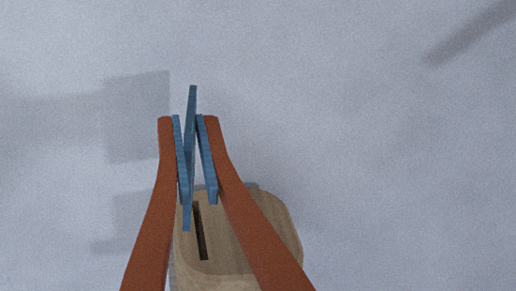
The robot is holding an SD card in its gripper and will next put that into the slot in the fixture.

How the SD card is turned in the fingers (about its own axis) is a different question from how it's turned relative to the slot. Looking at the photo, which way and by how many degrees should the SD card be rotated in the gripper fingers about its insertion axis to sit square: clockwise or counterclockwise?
counterclockwise, 9°

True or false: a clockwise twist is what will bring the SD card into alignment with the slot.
False

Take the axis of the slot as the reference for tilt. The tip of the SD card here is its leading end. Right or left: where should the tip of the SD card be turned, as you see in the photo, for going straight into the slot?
right

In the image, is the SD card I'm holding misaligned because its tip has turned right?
No

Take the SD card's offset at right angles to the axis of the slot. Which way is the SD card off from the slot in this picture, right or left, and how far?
Left, 2.9 mm

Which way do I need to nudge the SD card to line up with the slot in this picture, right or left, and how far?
Right, 2.9 mm

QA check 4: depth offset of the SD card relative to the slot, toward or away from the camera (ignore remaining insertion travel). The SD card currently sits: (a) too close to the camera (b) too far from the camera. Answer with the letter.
a

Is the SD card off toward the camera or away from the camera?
toward the camera
